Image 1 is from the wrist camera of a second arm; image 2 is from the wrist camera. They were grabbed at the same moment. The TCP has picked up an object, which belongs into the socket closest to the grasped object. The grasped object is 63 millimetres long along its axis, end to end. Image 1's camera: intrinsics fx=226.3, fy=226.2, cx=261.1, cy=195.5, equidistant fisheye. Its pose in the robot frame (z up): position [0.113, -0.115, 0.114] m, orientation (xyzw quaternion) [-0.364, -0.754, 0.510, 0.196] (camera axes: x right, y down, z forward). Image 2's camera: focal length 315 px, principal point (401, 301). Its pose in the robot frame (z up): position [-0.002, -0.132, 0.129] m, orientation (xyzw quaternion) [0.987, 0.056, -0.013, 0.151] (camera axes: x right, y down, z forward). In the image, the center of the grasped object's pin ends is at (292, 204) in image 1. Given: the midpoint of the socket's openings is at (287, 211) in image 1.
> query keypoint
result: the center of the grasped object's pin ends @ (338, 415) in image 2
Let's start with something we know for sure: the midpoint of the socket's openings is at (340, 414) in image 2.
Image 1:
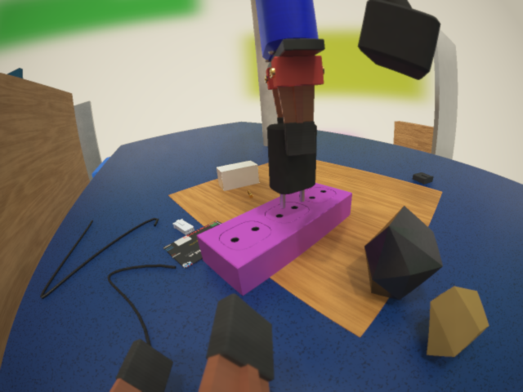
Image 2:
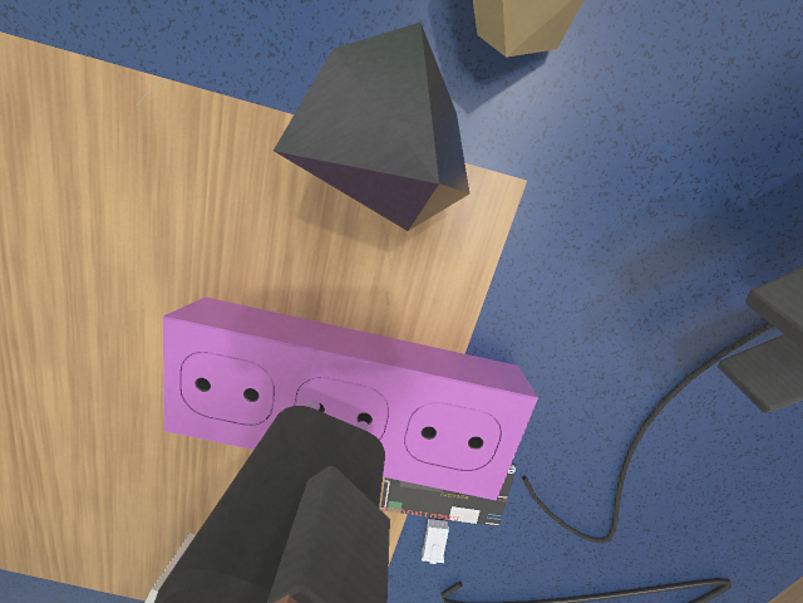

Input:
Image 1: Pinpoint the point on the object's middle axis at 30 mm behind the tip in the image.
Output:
(292, 168)

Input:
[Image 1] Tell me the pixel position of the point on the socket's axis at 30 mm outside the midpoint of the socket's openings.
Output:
(286, 177)

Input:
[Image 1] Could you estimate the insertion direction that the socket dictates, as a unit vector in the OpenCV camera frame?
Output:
[0.08, 0.91, 0.40]

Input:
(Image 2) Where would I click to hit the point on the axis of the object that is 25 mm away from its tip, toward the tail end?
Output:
(318, 469)

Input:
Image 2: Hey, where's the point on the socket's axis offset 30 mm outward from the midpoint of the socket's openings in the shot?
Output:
(318, 477)

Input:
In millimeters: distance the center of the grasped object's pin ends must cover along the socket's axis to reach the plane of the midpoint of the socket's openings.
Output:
9 mm

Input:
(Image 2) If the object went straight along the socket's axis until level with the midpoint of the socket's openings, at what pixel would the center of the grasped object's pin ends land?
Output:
(344, 400)

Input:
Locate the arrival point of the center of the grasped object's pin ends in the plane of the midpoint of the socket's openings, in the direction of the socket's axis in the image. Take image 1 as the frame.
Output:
(292, 214)

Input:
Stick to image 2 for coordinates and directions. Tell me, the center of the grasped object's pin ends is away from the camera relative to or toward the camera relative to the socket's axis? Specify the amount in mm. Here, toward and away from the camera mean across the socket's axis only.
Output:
toward, 6 mm

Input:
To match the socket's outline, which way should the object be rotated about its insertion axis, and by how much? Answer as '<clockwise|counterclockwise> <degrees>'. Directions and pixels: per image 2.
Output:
counterclockwise 13

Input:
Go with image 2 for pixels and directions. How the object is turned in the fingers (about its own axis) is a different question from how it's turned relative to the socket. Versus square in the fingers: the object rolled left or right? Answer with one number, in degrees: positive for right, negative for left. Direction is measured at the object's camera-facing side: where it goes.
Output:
-27
